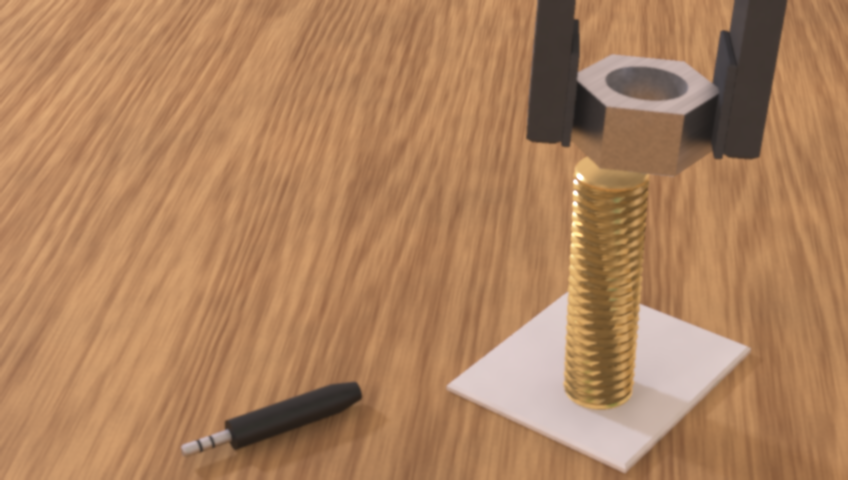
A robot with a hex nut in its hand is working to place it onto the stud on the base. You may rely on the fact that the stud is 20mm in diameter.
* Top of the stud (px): (612, 169)
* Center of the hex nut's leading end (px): (638, 144)

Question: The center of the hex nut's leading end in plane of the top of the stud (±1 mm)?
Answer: No
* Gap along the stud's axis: 8.2 mm
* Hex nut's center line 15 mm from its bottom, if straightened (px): (642, 90)

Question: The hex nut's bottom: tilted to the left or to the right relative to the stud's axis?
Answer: Left

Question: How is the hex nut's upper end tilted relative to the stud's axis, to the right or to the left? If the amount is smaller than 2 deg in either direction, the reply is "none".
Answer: Right

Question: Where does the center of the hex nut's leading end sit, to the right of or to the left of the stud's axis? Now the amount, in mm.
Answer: Right, 6.3 mm

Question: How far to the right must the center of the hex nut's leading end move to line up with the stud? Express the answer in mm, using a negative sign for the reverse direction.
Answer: -6.3

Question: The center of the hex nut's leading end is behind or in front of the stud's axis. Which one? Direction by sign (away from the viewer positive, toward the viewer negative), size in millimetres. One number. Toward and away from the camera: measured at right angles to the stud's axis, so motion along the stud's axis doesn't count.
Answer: -1.1

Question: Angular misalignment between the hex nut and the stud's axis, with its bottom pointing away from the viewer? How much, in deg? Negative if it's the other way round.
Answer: -1.4
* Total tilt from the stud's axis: 3.3 deg
